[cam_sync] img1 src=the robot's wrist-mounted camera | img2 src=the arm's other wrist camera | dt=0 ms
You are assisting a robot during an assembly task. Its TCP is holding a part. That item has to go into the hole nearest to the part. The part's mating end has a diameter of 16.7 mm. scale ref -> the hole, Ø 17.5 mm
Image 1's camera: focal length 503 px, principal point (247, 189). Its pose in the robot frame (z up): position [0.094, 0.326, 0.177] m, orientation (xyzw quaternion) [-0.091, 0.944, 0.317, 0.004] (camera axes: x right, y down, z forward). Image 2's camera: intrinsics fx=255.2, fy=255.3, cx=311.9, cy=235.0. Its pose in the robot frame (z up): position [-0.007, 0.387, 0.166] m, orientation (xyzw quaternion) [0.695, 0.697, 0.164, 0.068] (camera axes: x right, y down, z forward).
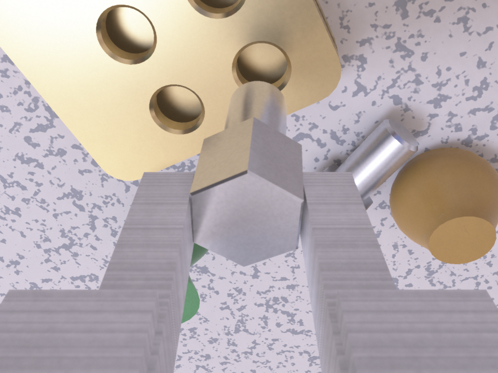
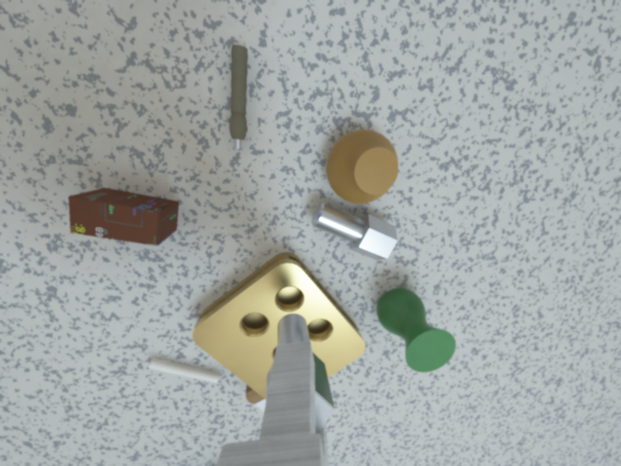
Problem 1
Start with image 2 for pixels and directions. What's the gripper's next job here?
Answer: It's lined up and straight, so guide it straight in.
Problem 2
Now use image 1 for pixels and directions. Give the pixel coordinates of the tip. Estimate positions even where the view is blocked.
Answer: (258, 105)
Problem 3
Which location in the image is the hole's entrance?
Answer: (261, 70)
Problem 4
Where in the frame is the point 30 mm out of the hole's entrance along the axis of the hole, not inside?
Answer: (257, 112)
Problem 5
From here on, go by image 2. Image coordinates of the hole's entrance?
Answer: (289, 299)
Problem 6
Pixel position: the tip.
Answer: (292, 324)
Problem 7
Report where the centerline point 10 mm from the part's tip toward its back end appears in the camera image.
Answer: (293, 336)
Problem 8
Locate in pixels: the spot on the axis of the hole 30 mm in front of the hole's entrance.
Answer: (292, 329)
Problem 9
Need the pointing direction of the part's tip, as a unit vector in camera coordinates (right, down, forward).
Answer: [-0.13, -0.33, 0.94]
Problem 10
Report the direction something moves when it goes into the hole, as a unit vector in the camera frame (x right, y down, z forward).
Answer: [-0.13, -0.32, 0.94]
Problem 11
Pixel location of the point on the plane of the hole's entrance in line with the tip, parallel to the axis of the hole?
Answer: (289, 299)
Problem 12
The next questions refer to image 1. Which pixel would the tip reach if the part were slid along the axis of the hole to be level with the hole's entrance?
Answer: (261, 70)
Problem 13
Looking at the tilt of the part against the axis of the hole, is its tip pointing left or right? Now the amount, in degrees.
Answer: 0°
